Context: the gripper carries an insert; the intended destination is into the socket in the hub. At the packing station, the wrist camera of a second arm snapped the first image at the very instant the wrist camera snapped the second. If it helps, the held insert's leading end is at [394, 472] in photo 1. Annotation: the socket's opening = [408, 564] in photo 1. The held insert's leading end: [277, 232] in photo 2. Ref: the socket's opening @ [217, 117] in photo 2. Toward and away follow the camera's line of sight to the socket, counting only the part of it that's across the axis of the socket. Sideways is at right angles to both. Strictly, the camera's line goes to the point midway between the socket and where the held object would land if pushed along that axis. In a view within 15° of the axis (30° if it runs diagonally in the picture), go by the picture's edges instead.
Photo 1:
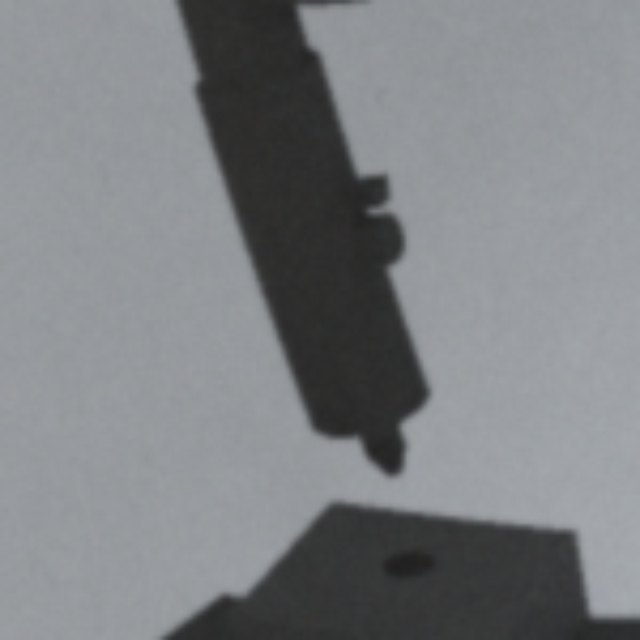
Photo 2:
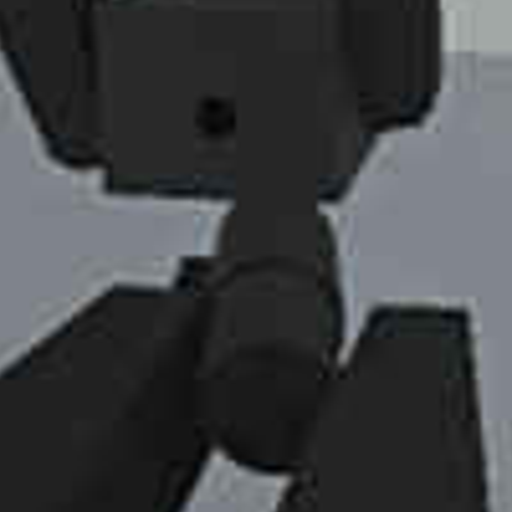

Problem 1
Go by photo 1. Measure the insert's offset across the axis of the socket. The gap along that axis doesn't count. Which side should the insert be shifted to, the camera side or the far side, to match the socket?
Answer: The camera side, 11.5 mm.
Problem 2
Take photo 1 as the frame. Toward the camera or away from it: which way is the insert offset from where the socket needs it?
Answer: Away
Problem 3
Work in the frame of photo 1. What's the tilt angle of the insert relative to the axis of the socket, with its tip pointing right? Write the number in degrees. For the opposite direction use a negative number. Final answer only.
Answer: 9.3
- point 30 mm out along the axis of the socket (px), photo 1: [345, 211]
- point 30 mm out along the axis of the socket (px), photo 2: [143, 188]
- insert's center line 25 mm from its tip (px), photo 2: [275, 293]
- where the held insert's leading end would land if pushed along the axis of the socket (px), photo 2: [281, 226]
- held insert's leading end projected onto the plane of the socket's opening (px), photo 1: [399, 494]
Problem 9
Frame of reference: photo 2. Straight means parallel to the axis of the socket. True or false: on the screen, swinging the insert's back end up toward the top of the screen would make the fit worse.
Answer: True
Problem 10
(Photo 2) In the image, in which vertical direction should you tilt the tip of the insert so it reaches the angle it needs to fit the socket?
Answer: Up
